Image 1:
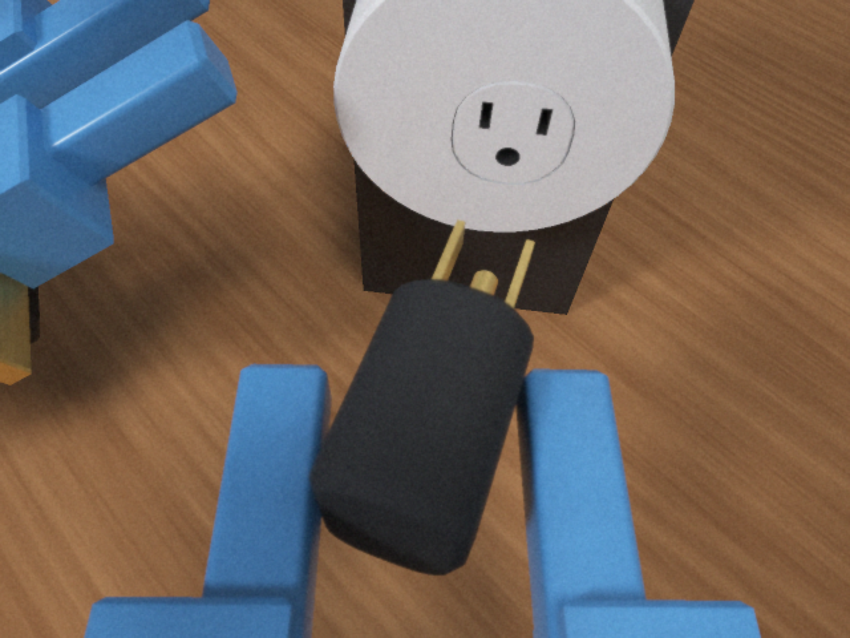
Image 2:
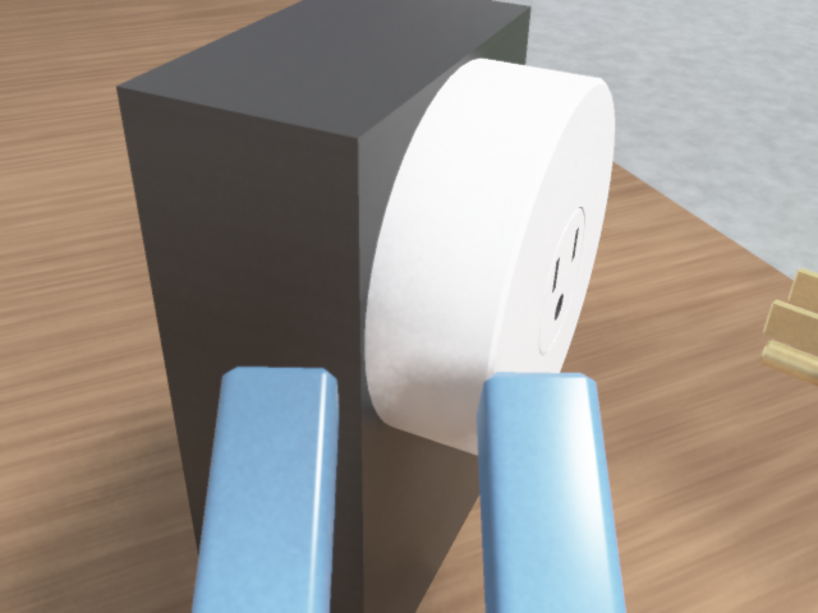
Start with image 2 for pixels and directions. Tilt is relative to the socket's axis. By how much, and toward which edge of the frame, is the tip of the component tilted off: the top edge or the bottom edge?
6.6° toward the top edge
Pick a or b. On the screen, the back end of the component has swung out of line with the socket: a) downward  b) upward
a
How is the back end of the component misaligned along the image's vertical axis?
Tilted down
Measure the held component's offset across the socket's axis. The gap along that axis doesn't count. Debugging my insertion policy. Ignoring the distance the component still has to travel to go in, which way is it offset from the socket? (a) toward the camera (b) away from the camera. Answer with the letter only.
a
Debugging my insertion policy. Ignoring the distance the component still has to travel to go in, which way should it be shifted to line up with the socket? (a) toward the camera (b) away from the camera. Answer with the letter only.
b
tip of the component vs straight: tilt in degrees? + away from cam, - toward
+10.9°
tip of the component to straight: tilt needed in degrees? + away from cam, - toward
-10.9°
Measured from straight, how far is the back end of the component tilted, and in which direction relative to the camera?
10.9°, toward the camera
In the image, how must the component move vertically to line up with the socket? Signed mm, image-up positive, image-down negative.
-2.0 mm
